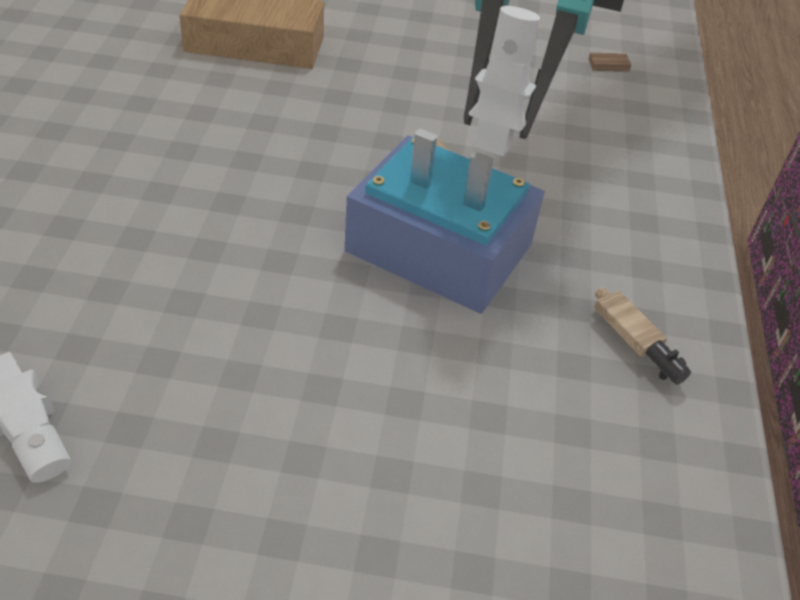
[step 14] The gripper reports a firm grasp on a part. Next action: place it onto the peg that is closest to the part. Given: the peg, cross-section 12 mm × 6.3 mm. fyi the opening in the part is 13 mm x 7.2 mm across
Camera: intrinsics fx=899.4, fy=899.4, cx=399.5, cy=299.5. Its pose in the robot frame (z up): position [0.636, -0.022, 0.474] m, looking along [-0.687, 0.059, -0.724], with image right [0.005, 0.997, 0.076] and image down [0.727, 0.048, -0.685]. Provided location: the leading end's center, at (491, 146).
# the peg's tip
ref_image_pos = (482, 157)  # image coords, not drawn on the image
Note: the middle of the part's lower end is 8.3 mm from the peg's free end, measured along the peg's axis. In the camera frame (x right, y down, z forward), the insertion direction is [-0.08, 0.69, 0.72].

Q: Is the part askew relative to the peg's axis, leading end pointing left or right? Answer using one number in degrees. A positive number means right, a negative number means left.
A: -1
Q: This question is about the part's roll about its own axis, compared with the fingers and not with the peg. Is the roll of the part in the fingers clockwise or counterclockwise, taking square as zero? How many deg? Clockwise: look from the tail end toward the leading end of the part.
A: 7° clockwise
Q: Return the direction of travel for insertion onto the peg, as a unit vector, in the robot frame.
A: [0.00, 0.00, -1.00]
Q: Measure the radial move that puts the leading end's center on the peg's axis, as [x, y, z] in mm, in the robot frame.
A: [-1.2, -4.0, 0.0]
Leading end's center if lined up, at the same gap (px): (484, 144)
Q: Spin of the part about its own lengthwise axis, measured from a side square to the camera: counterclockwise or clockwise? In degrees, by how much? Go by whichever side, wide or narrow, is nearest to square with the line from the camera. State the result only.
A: 13° clockwise
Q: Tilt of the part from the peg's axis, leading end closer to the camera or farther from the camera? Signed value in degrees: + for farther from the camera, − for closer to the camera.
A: -4
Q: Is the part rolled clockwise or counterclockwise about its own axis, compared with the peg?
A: Counterclockwise
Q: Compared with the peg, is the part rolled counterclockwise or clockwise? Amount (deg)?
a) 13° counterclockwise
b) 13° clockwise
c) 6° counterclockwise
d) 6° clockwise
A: c
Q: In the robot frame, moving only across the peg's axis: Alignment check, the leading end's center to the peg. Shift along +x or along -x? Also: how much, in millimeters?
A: 1.2 mm -x
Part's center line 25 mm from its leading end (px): (500, 105)
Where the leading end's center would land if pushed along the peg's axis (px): (489, 159)
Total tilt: 4°
